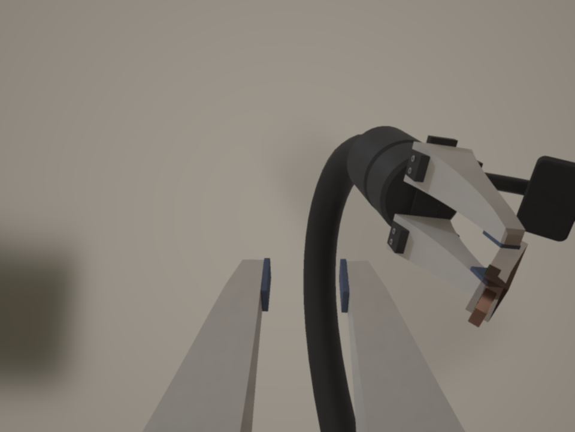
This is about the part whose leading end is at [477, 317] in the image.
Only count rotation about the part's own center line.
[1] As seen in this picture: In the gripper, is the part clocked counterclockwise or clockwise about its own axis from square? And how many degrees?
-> Clockwise, 9°
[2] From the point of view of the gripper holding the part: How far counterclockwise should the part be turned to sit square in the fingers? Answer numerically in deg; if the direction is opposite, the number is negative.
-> -9
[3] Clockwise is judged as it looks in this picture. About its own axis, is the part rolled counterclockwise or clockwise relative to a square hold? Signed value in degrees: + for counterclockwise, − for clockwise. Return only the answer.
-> -9
